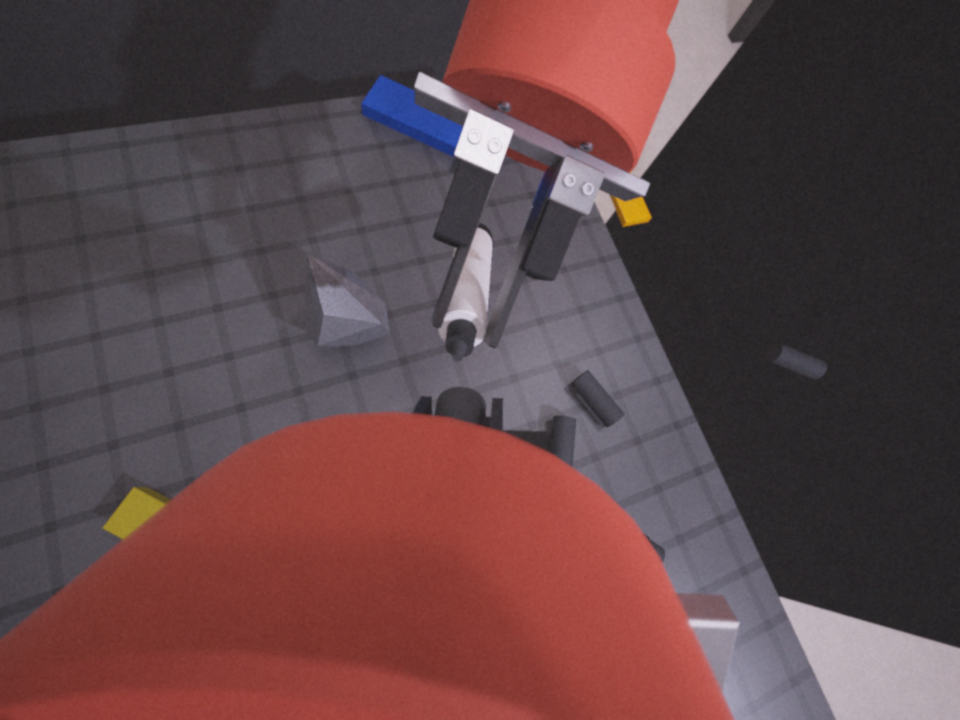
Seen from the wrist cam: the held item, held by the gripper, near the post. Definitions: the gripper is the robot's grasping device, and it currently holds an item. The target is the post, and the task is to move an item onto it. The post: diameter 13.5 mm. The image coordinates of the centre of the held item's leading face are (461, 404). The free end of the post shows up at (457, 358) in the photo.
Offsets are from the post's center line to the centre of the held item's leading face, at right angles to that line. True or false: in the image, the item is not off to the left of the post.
True
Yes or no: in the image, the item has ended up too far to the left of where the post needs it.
No
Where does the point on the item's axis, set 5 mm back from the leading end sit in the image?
(460, 414)
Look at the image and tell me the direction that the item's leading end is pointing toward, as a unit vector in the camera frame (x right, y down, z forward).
[0.06, -0.63, 0.78]
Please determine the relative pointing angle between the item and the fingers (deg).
22°
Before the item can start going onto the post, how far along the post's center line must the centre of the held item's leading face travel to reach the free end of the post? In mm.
26 mm
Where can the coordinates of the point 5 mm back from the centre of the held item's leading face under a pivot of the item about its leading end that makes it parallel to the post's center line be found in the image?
(460, 414)
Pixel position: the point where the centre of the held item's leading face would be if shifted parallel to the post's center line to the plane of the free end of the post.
(467, 358)
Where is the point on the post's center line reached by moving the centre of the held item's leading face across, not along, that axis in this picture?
(451, 404)
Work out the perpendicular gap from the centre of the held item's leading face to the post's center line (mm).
4 mm
